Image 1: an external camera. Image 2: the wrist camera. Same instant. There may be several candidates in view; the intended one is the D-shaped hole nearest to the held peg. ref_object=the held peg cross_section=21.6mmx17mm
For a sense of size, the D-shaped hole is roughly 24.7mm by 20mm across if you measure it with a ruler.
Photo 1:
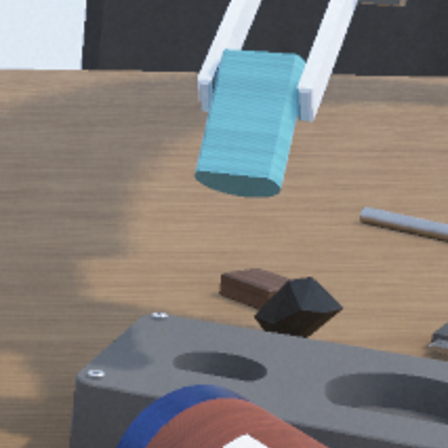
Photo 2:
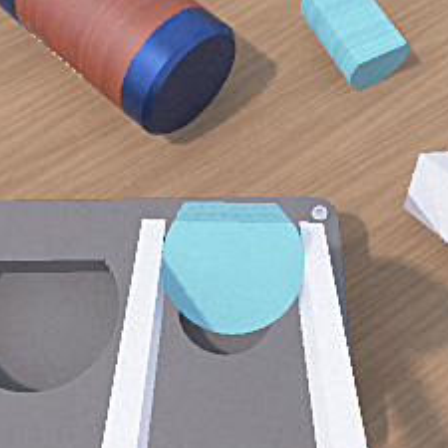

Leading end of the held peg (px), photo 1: (237, 182)
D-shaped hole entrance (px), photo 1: (219, 366)
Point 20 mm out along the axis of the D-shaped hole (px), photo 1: (228, 292)
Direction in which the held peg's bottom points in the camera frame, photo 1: [-0.24, 0.96, -0.12]
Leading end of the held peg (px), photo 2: (230, 234)
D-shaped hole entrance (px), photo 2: (225, 306)
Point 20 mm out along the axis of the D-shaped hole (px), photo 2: (225, 281)
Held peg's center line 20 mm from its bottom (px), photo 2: (231, 250)
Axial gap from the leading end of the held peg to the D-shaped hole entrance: 48.4 mm
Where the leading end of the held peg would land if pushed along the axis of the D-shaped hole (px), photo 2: (230, 306)
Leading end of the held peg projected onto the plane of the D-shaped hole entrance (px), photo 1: (214, 366)

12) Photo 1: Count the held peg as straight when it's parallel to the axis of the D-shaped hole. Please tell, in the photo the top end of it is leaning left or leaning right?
right

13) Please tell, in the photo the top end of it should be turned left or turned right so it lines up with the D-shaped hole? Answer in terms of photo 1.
left

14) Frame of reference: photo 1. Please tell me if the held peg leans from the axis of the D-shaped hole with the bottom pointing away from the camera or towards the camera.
Towards

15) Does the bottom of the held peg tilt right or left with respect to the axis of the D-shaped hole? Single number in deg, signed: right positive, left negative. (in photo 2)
0

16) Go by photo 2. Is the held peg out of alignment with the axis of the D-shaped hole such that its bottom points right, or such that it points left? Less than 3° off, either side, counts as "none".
none
